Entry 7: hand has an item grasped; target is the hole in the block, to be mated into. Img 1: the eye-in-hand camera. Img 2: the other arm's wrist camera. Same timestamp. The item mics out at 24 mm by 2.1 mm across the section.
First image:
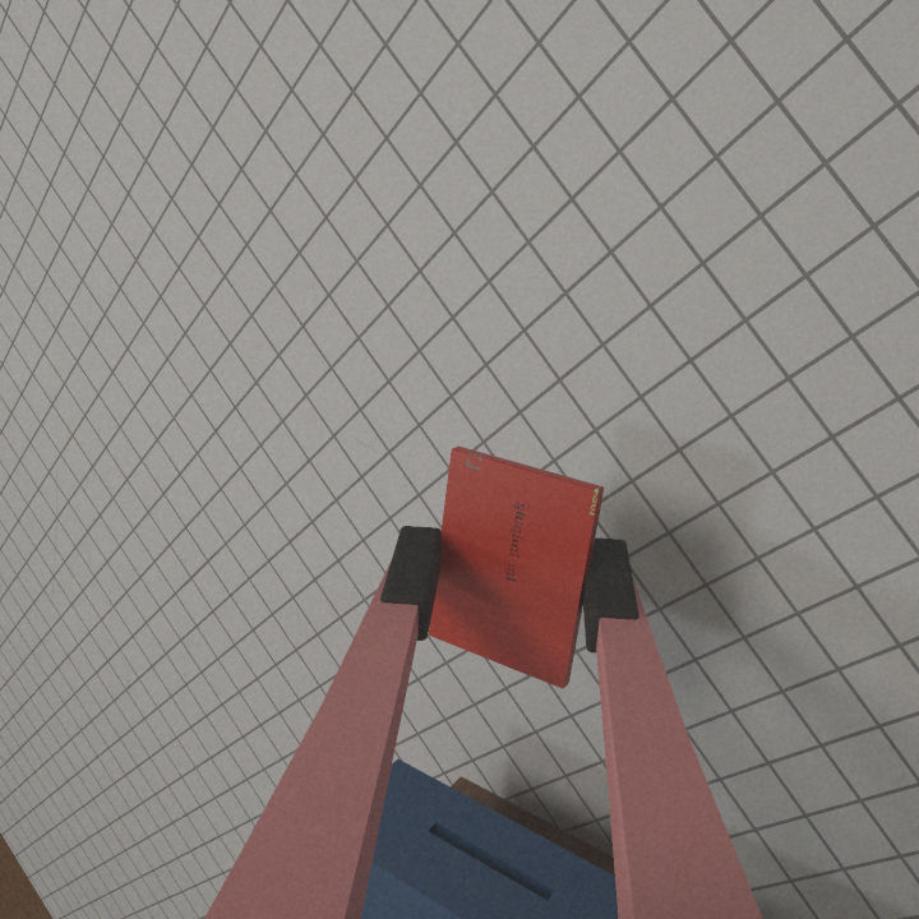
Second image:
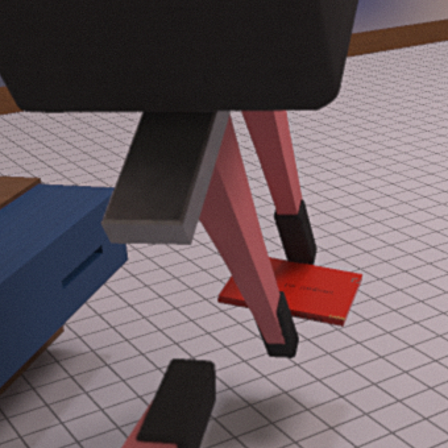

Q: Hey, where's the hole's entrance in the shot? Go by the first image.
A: [489, 859]

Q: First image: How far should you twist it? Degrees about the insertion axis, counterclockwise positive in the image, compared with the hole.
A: -4

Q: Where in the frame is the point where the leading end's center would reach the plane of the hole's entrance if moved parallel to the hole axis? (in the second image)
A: [87, 267]

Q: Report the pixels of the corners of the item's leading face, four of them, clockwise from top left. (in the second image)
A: [245, 252], [245, 259], [217, 302], [217, 295]

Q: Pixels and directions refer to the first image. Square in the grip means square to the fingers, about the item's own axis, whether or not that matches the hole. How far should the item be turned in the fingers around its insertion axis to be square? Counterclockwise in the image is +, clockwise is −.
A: 25°

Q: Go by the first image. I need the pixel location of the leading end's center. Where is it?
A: [496, 659]

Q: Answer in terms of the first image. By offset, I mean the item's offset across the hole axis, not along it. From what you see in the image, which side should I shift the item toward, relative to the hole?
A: The right

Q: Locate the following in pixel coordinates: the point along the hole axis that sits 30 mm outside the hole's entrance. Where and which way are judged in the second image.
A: [191, 273]

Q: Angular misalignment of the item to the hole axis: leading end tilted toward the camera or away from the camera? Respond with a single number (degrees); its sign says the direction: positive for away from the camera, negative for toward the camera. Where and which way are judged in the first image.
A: -6

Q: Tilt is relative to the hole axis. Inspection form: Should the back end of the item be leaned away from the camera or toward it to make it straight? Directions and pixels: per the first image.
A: The back end should be leaned 6° toward the camera.

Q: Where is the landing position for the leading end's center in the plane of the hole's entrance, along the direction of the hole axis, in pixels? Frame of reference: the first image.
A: [481, 848]

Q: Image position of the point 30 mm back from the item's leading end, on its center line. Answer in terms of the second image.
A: [345, 297]

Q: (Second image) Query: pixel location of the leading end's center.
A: [232, 276]

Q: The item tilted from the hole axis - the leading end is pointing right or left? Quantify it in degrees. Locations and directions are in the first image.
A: Left, 4 degrees

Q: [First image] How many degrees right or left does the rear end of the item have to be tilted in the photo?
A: 4° left.

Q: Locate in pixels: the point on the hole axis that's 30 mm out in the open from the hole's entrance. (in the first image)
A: [500, 720]

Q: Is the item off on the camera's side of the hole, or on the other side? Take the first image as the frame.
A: the other side

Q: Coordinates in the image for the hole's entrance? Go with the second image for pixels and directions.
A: [83, 266]

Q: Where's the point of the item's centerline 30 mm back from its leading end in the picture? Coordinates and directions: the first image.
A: [523, 479]

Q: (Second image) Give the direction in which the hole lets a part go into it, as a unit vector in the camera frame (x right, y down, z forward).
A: [-0.98, -0.07, 0.20]

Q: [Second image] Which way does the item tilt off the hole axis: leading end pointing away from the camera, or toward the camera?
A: Toward

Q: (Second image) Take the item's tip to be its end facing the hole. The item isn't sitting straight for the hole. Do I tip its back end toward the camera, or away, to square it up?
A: Toward
